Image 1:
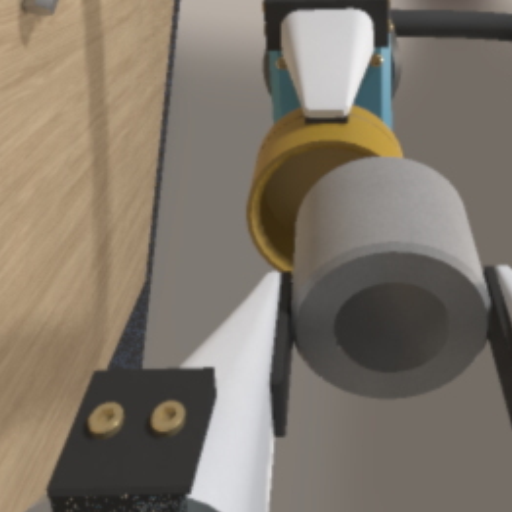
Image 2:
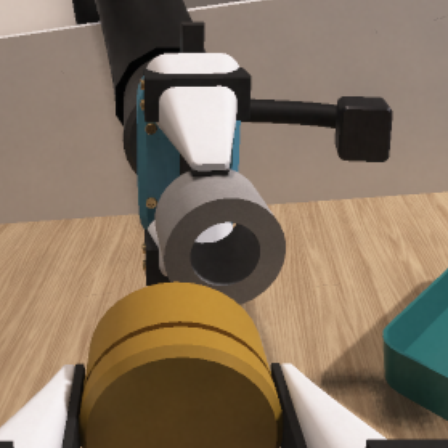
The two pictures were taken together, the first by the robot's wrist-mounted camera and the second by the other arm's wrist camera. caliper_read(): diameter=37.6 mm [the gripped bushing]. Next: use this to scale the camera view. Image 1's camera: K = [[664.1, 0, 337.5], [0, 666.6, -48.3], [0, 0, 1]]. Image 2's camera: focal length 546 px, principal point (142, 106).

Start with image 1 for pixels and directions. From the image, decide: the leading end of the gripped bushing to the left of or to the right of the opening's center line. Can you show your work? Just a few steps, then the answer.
Leading end at (381, 229), opening at (329, 215)
Gap along the axis ≈ 29.1 mm
Pushed straight in, it lands at (374, 158)
Its miss has a component of 47.1 px to the right
Scale that way ≈ 3.77 px/mm
Offset = 47.1 / 3.77 = 12.5 mm
Final answer: right
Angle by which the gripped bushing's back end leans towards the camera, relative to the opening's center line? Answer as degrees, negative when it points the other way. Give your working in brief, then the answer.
Leading end at (381, 229)
20 mm back along its center line: (389, 303)
If it were straight, that would be at (388, 295)
The difference has a component of 8.7 px further from the camera
At about 4.48 px/mm, that's 8.7 / 4.48 = 1.9 mm
Its back end leans asin(1.9 / 20) = 5° that way, so its leading end points nearer to the camera
Final answer: -5
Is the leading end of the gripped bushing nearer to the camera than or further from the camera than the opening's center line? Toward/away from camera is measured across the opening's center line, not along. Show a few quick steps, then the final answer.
Image 1: leading end at (381, 229), opening at (329, 215)
Image 2: leading end at (225, 254), opening at (175, 358)
Let g be the gap along the axis, d the offset away from image 1's camera, and s the offset to the right in image 1
s ≈ 12.5 mm
In image 1 it looks 2.5 mm out along the axis: 0.57 g + 0.82 d - 0.05 s = 2.5
In image 2 it looks 17.4 mm across the axis (right is positive): -1.0 d + 0.07 s = 17.4
Solving: g = 29.3 mm, d = -16.5 mm
Final answer: nearer
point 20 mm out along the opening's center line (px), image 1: (328, 267)
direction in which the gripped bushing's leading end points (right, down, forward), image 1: [-0.02, -0.32, 0.95]
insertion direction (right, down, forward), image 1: [0.00, -0.23, 0.97]
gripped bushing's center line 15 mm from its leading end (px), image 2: (214, 230)
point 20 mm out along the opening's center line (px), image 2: (171, 309)
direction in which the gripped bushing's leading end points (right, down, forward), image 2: [0.09, 0.28, -0.96]
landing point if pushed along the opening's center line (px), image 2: (241, 316)
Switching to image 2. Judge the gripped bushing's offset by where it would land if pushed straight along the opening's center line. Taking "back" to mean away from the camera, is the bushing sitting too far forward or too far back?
too far forward
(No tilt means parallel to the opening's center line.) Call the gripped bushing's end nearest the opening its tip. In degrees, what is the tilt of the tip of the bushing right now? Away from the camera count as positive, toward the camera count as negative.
+2°
